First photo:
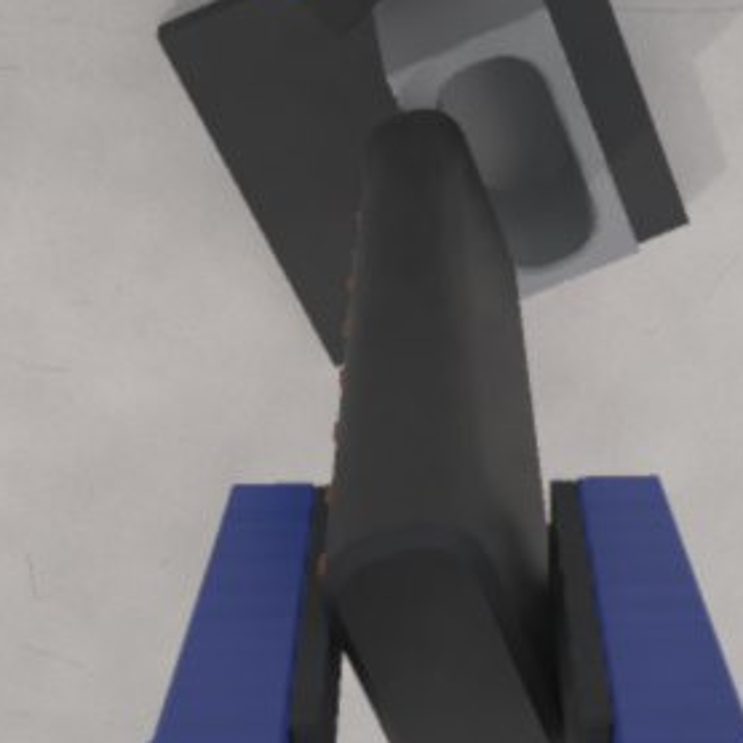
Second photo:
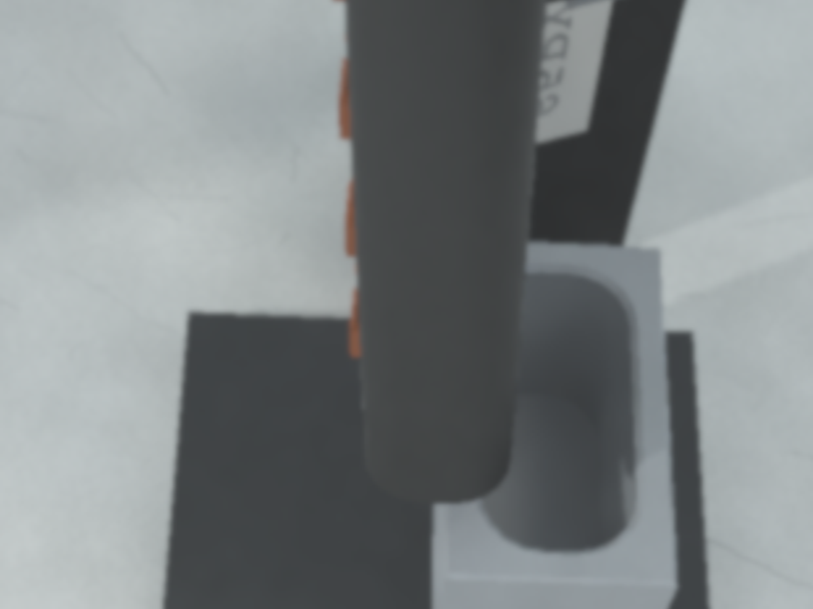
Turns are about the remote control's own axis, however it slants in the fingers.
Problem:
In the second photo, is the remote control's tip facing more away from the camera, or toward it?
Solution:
away
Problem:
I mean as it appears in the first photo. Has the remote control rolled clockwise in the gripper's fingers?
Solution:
no
